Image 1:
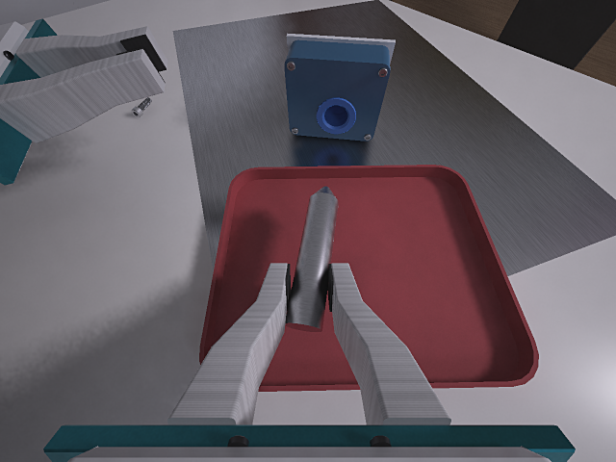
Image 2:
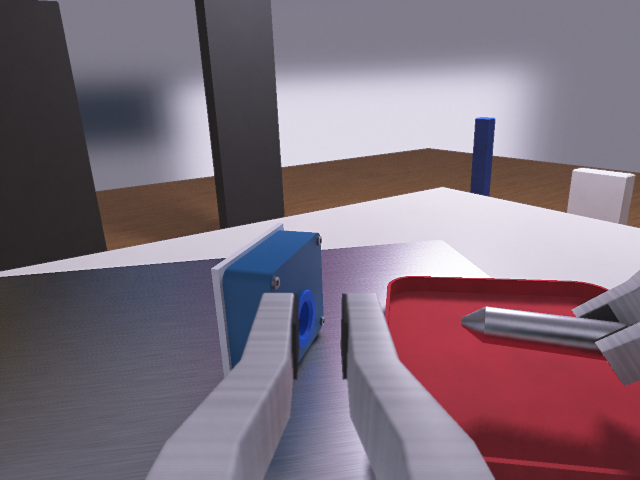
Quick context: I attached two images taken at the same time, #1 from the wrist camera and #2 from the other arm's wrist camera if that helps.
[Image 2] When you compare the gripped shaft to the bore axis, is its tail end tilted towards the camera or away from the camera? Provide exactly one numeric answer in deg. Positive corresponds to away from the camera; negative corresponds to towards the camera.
-1

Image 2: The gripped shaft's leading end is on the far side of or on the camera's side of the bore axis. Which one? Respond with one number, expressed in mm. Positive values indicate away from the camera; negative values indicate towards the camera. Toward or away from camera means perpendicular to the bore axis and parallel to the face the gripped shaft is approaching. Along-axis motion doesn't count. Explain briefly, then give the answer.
Image 2: leading end at (461, 321), bore at (306, 319)
Image 1: leading end at (325, 188), bore at (335, 117)
Let g be the gap along the axis, d the offset away from image 2's camera, and s the offset downward in image 2
s ≈ -9.3 mm
In image 2 it looks 83.2 mm out along the axis: 0.95 g + 0.33 d + 0.01 s = 83.2
In image 1 it looks -0.5 mm across the axis (right is positive): 0.89 d - 0.46 s = -0.5
Solving: g = 89.5 mm, d = -5.4 mm
So: -5.4

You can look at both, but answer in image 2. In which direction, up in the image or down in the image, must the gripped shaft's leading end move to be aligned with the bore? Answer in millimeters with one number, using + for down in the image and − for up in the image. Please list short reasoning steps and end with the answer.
Leading end at (461, 321), bore at (306, 319)
Gap along the axis ≈ 89.9 mm
Pushed straight in, it lands at (305, 303)
Its miss has a component of 15.6 px up in the image
Scale that way ≈ 1.68 px/mm
Offset = 15.6 / 1.68 = 9.3 mm
So: 9.3
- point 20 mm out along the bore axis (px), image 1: (333, 132)
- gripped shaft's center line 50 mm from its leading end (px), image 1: (315, 255)
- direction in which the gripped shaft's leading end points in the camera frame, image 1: [0.16, -0.86, 0.49]
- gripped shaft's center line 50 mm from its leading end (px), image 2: (565, 335)
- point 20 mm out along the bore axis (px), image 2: (337, 323)
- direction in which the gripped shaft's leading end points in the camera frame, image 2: [-0.94, -0.08, 0.33]
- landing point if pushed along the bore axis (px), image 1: (336, 106)
